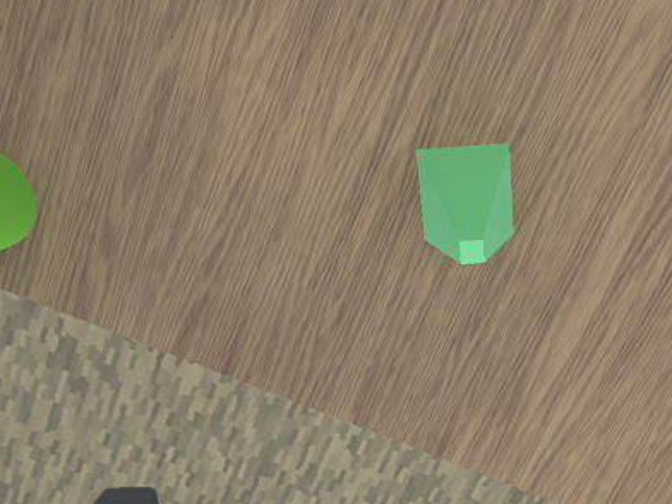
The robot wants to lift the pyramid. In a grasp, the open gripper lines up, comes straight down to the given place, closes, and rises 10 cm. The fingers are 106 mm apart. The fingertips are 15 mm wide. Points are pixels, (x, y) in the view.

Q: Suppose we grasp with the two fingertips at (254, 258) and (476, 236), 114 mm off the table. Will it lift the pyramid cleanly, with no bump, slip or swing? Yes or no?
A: No
